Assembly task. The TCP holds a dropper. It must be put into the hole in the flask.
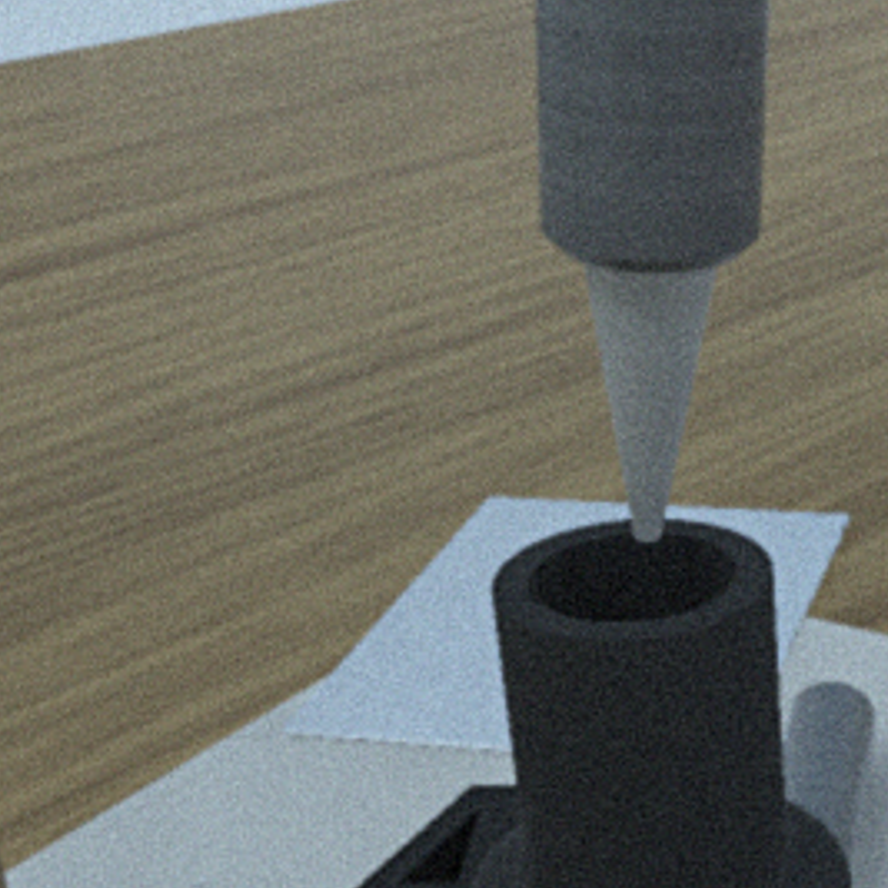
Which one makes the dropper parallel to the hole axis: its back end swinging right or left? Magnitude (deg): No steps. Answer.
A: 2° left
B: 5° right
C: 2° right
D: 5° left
D
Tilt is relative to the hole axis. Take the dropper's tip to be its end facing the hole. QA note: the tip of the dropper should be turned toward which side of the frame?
Right
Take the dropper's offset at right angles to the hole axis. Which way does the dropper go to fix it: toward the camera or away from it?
Toward the camera, 3.2 mm.
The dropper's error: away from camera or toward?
Away from the camera.
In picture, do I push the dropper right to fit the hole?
No
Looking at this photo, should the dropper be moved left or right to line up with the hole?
It should be moved left.
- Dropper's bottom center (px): (647, 536)
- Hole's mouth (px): (632, 575)
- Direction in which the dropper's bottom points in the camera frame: [-0.04, 0.88, 0.48]
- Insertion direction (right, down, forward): [0.04, 0.88, 0.47]
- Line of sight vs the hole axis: 65°
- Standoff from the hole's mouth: 1.1 mm
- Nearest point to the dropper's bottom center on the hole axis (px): (631, 559)
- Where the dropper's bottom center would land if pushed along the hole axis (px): (649, 552)
